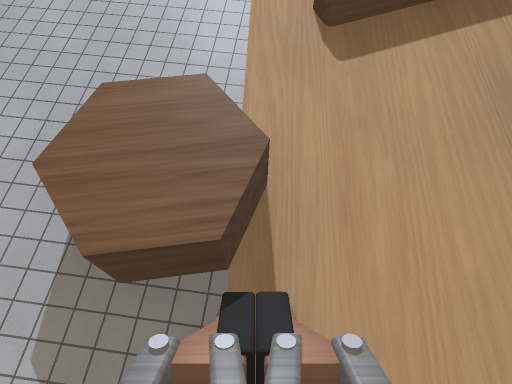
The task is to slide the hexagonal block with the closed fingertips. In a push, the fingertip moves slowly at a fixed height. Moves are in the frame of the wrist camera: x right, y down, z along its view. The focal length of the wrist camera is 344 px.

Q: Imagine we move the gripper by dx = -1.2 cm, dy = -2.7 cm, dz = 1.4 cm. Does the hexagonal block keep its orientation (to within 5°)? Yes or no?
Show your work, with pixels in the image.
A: The push goes from (255, 315) to (219, 222).
In the image, it goes mostly up.
The center of mass is at (164, 175). Projected to the push's height, it's at (168, 185).
The push's line passes right of the center of mass.
Pushing up, right of the center of mass, turns it counterclockwise.
Answer: No
